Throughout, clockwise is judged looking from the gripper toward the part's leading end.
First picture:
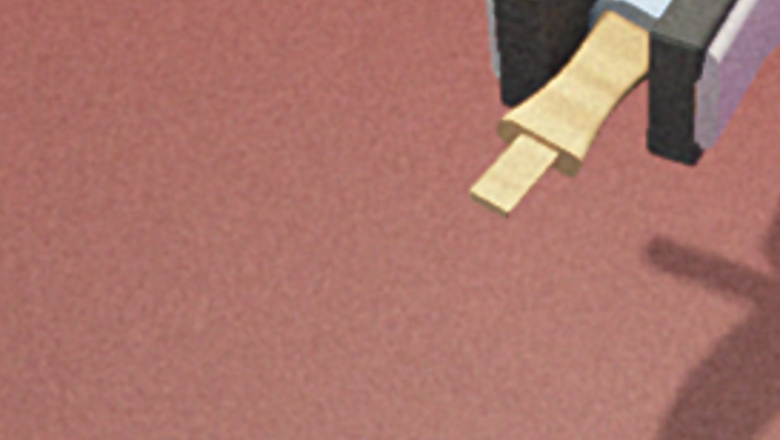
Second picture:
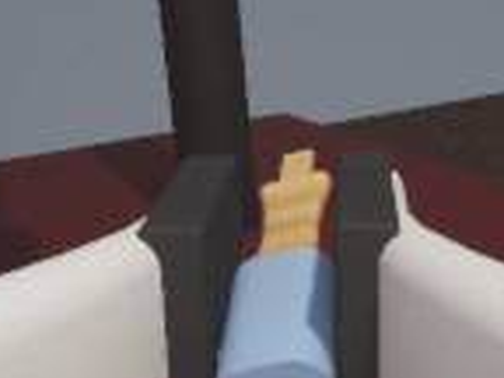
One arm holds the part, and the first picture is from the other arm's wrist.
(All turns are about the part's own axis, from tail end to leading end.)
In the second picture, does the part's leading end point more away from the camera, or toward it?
Away
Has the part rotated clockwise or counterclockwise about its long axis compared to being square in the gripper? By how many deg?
Counterclockwise, 14°
